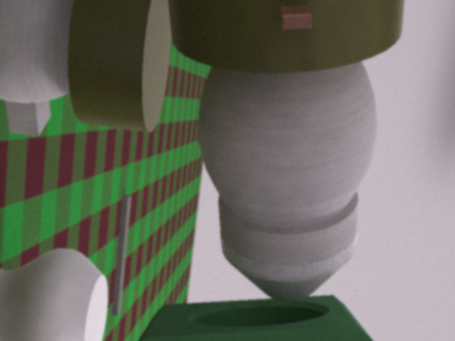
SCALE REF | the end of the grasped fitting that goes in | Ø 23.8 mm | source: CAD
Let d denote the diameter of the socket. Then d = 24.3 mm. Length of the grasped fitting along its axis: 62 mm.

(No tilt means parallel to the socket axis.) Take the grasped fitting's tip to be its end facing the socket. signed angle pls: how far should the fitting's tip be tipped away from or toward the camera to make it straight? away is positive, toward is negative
-28°
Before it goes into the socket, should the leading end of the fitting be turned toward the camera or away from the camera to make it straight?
toward
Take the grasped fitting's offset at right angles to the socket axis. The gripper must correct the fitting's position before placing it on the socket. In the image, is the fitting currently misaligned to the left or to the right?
To the right
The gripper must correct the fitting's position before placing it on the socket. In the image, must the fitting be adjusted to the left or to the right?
To the left
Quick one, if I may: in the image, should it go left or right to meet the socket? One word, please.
left
